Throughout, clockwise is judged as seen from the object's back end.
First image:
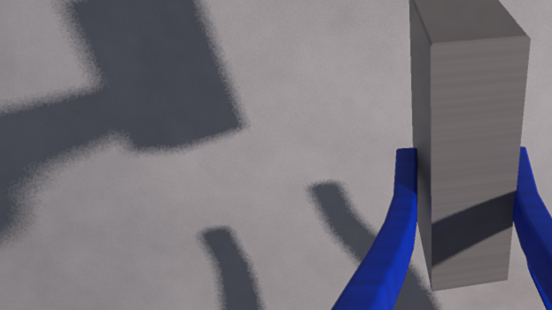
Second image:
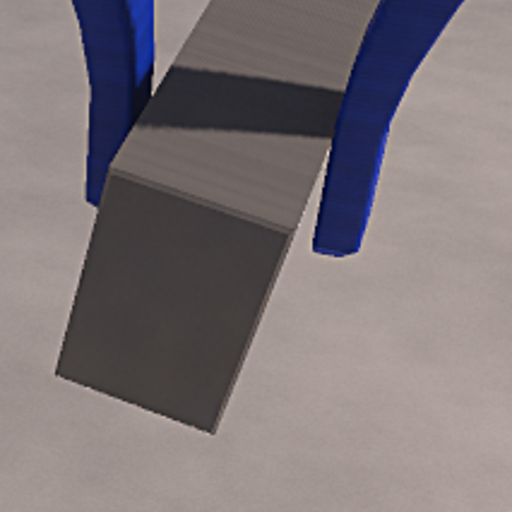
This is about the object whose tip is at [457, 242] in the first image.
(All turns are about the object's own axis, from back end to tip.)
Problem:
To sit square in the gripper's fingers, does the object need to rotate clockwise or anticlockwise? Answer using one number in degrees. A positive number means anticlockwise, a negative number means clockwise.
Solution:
-9

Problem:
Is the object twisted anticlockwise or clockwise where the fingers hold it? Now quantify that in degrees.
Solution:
9° anticlockwise
